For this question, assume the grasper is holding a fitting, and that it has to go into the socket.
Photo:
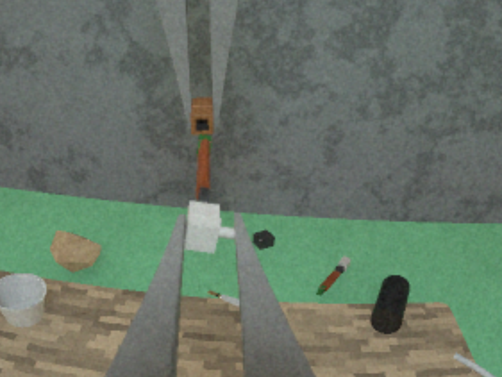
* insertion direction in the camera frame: [0.00, -0.40, 0.92]
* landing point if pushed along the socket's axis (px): [204, 124]
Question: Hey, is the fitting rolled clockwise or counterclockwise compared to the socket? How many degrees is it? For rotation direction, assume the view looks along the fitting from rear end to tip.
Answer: Can't tell exactly from this view: probably between 30 degrees clockwise and 11 degrees counterclockwise. I'd look again from closer, or from another side.
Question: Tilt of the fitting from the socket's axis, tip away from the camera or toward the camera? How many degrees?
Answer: 0 degrees
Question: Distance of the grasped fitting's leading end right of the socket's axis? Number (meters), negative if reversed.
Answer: +0.0012
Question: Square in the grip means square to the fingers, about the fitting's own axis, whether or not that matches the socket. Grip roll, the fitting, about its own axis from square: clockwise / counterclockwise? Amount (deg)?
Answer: Can't tell exactly from this view: somewhere between 47 degrees clockwise and 7 degrees clockwise. I'd look again from closer, or from another side.
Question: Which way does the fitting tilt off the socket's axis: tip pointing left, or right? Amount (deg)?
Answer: 0 degrees
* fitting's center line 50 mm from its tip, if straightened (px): [202, 203]
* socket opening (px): [202, 124]
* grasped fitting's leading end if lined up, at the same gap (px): [201, 140]
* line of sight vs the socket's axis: 24 degrees
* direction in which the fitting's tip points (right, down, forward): [0.00, -0.40, 0.92]
